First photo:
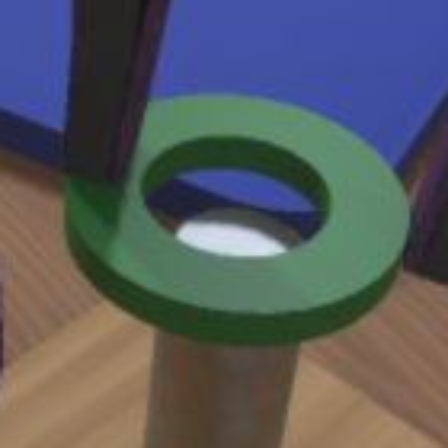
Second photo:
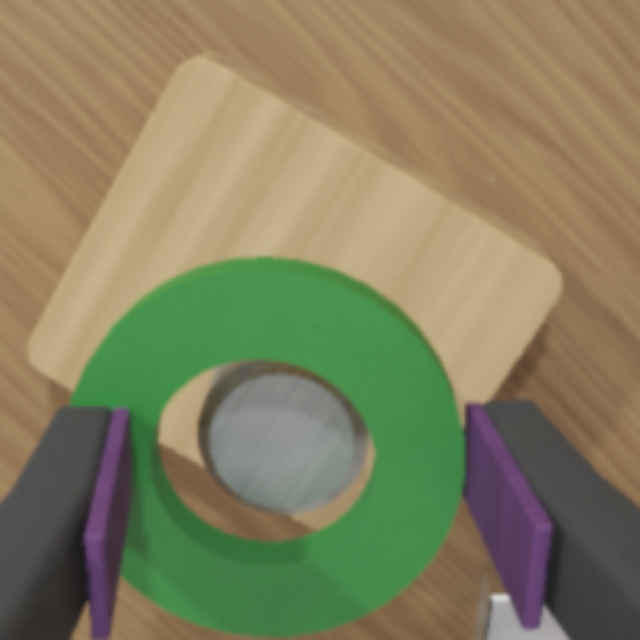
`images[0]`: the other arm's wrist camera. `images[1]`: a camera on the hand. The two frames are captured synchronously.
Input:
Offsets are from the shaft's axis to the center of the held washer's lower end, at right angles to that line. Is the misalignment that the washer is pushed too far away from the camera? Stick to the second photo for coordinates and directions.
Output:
No
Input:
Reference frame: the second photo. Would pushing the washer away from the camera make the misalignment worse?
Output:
No
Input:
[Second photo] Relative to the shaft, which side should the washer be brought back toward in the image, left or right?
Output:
Right
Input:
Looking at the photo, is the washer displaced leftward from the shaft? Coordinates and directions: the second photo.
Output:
Yes
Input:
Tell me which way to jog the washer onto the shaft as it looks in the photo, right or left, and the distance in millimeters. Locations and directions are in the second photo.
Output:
Right, 2.0 millimeters
